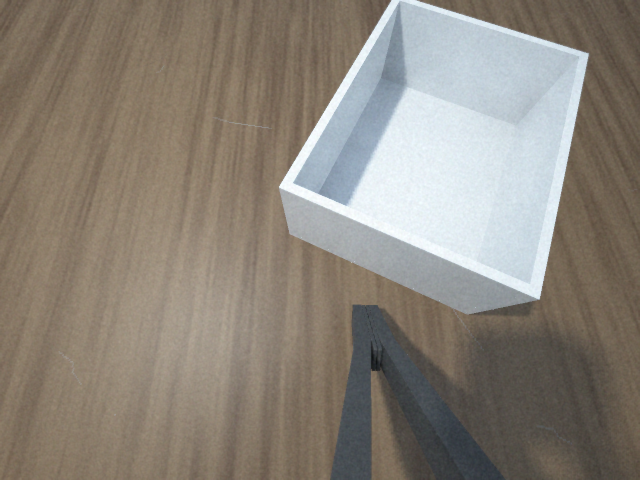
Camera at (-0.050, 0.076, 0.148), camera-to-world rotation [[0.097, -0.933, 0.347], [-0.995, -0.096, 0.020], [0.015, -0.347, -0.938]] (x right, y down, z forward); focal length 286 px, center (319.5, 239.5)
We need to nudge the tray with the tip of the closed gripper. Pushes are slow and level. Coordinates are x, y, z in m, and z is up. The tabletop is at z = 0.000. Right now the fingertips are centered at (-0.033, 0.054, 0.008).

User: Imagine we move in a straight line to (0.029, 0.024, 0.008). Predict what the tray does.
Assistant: It slides, and turns counterclockwise by about 10° (seen from above).
